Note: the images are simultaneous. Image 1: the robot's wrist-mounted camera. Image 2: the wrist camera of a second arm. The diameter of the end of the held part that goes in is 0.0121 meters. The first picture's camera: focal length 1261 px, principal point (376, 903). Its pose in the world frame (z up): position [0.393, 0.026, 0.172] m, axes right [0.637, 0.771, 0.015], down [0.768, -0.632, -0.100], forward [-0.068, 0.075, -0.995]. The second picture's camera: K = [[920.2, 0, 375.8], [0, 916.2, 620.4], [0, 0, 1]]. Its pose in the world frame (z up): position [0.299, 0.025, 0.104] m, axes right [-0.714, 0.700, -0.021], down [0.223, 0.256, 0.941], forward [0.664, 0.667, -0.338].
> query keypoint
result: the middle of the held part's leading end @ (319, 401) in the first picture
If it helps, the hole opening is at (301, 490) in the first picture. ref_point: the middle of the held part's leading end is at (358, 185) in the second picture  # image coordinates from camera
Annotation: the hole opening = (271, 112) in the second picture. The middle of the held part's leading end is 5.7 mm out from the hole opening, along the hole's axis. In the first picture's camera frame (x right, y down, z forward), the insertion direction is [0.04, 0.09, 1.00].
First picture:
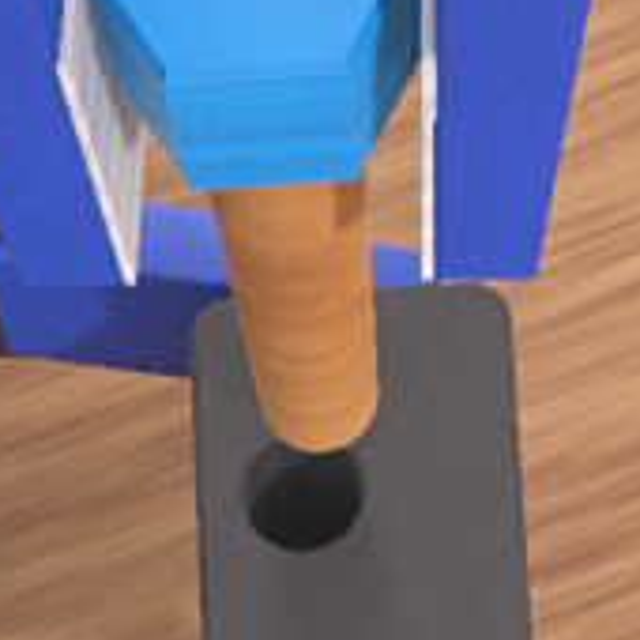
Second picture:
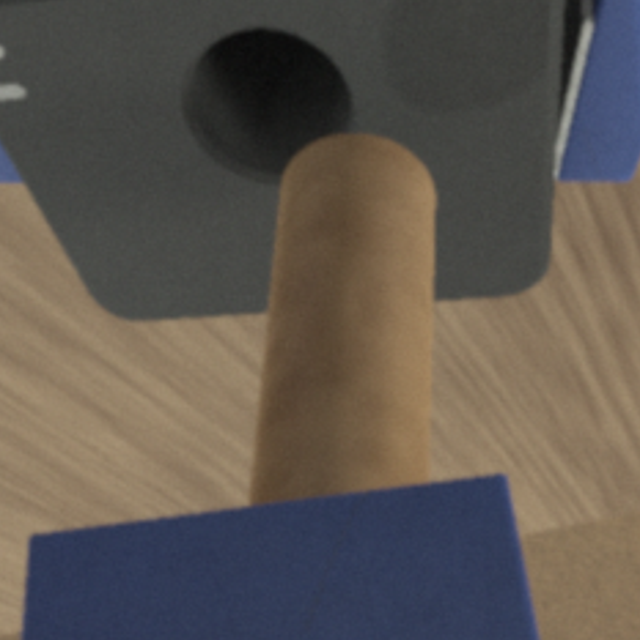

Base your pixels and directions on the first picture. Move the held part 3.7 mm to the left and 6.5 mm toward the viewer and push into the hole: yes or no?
Yes. It's already straight, so go ahead.
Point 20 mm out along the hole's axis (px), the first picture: (280, 399)
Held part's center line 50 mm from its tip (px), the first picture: (263, 24)
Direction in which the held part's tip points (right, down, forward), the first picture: [0.03, 0.09, 1.00]
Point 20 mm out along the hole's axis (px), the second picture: (249, 308)
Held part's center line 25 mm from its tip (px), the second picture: (342, 454)
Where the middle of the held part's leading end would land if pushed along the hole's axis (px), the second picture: (361, 134)
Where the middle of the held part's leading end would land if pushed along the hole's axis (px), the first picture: (323, 427)
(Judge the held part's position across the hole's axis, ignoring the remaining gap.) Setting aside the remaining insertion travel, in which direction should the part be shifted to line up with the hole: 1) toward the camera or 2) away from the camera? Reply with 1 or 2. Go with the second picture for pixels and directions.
1
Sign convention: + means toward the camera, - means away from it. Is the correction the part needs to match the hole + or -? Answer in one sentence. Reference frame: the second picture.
The correction is +.
